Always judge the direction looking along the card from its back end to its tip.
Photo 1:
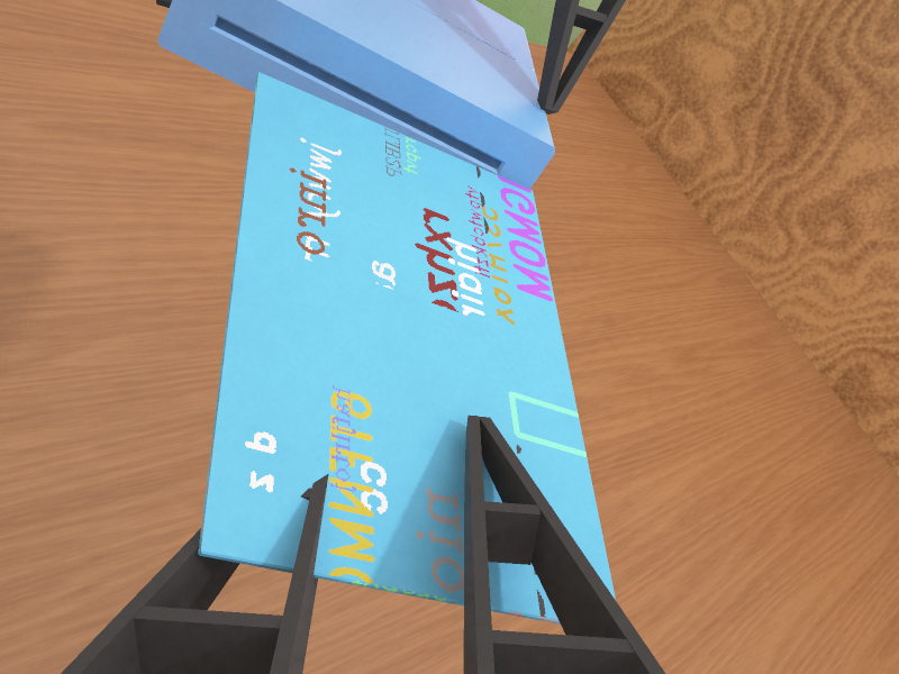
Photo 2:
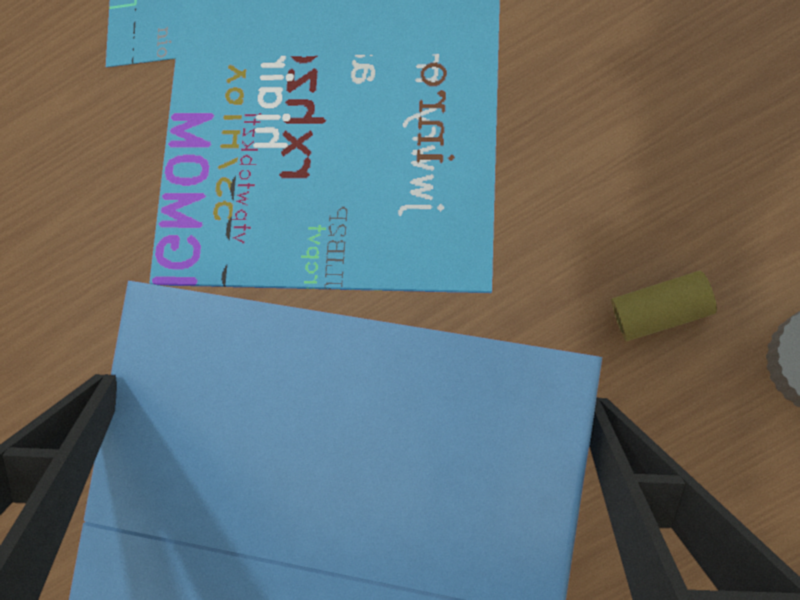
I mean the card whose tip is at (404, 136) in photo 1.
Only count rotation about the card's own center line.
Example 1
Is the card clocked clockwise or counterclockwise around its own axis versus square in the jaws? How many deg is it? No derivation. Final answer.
Clockwise, 25.6°

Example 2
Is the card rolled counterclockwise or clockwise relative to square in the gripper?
Clockwise

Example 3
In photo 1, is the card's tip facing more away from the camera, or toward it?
Away
